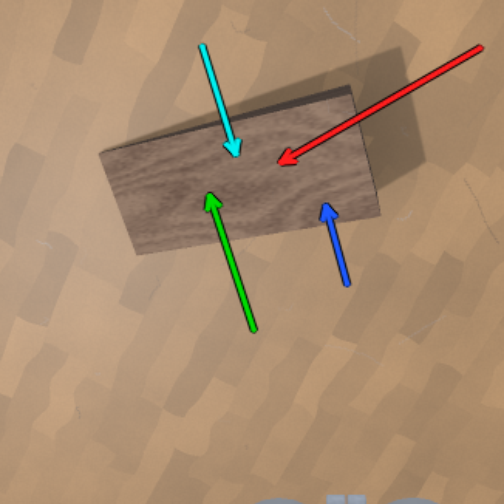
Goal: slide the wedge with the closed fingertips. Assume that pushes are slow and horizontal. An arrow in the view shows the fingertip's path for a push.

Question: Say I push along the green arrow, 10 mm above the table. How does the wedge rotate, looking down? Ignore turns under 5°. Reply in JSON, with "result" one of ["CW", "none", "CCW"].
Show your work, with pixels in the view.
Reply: The push goes from (254, 330) to (209, 195).
In the view, it goes mostly up.
The center of mass is at (271, 169).
The push's line passes left of the center of mass.
Pushing up, left of the center of mass, turns it clockwise.
Answer: {"result": "CW"}
